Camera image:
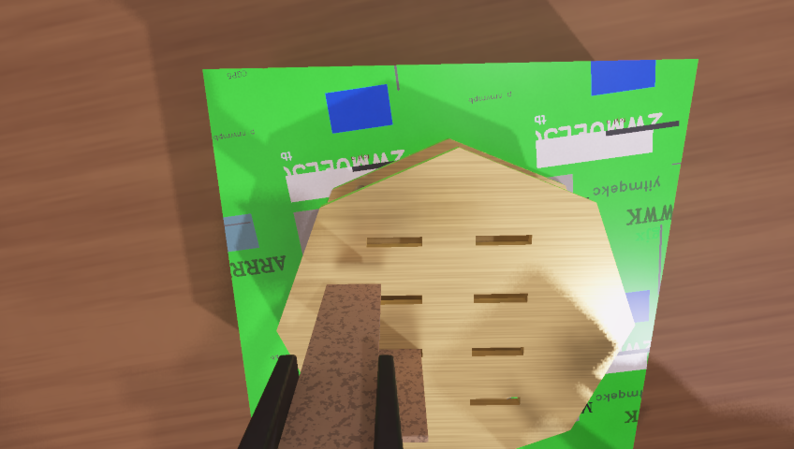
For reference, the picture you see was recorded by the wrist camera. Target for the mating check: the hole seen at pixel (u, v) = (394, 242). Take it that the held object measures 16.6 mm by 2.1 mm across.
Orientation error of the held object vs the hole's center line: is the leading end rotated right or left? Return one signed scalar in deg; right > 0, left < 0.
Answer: -1.4

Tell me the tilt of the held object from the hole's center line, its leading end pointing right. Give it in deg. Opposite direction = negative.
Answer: -1.4

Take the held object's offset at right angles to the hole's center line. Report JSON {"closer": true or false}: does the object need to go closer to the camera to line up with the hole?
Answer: {"closer": true}

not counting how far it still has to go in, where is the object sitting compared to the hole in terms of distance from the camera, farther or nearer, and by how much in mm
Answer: farther, 13.3 mm

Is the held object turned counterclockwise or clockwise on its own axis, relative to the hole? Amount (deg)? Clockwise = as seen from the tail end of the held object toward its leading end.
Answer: clockwise, 1.1°

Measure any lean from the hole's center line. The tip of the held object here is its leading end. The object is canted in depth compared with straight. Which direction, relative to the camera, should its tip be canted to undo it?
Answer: Away from the camera
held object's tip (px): x=354, y=286
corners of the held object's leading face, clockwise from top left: x=326, y=283, x=381, y=283, x=381, y=289, x=327, y=290
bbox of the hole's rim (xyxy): [365, 236, 422, 247]
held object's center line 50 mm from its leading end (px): x=335, y=402
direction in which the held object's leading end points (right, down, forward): [-0.02, -0.32, 0.95]
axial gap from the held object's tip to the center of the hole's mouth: 8.4 mm
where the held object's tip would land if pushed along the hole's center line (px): x=356, y=275
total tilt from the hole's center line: 2.4°
